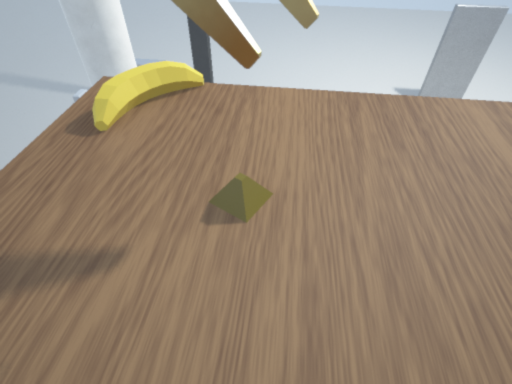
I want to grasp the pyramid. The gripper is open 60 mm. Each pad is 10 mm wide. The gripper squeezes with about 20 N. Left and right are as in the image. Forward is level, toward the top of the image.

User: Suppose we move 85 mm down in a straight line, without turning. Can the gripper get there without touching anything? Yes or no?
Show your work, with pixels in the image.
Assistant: Path of the gripper's tip: (287, 40) to (277, 173)
Height above the table: 87 mm to 2 mm
After 68 mm, a finger hits the pyramid at (244, 178).
Answer: No
